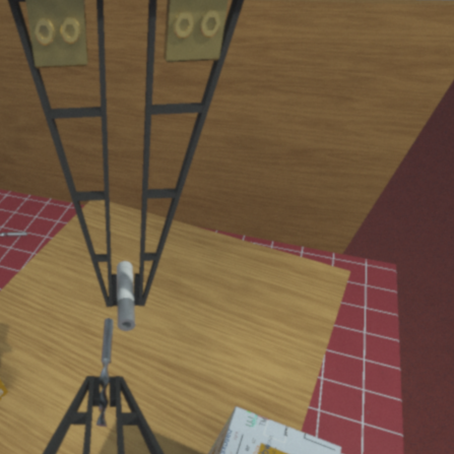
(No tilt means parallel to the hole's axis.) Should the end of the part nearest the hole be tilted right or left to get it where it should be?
left
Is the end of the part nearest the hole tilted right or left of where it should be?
right
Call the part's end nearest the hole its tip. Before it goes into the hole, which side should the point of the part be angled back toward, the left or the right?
It should be angled back toward the left.
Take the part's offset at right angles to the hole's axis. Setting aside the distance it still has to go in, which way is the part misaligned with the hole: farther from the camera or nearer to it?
Nearer
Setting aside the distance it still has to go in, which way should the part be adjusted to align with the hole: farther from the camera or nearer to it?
Farther
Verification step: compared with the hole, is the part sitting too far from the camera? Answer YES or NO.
NO
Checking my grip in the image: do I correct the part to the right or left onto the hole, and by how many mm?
Right, 8.7 mm
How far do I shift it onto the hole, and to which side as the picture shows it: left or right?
8.7 mm to the right
